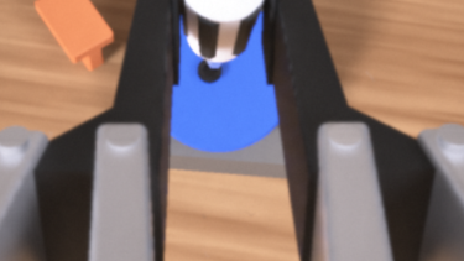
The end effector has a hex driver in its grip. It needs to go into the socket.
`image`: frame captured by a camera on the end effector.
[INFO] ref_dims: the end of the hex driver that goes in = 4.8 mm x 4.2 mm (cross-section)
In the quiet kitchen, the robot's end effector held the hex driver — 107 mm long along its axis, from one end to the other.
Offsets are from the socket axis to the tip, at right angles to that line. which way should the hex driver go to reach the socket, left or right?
left
